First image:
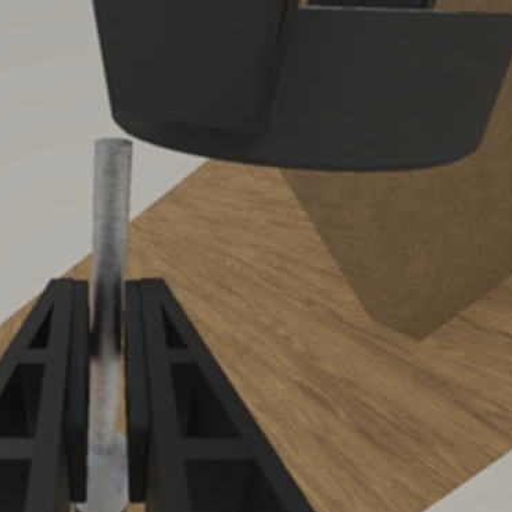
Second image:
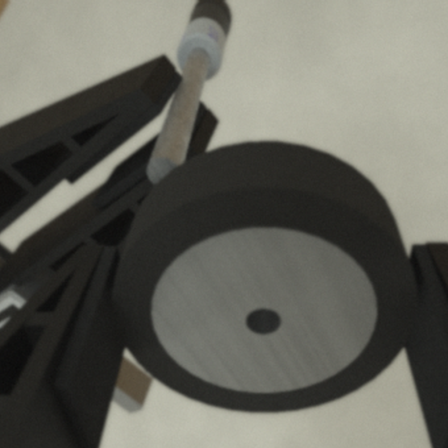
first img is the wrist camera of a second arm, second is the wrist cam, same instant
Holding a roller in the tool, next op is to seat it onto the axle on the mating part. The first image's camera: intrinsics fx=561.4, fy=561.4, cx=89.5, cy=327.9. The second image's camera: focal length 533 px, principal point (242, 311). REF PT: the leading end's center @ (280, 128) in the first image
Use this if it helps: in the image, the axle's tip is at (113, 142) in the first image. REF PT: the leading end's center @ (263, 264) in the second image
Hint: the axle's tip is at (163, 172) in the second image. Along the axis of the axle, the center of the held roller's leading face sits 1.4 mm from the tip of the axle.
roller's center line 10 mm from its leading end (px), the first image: (300, 24)
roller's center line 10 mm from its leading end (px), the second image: (263, 313)
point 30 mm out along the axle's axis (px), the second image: (110, 344)
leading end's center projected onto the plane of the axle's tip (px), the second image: (263, 258)
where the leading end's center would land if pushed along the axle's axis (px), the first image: (278, 141)

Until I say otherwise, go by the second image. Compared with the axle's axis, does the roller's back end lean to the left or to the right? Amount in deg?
right, 1°

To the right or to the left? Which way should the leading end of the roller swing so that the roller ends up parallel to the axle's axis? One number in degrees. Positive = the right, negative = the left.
1

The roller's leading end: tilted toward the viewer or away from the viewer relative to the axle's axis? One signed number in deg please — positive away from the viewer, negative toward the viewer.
0

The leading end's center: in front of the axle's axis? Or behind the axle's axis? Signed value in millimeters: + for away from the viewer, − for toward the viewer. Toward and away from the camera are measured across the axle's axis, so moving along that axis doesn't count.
10.9

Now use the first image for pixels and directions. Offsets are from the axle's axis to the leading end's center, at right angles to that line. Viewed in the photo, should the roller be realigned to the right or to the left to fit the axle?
Left

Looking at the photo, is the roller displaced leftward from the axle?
No
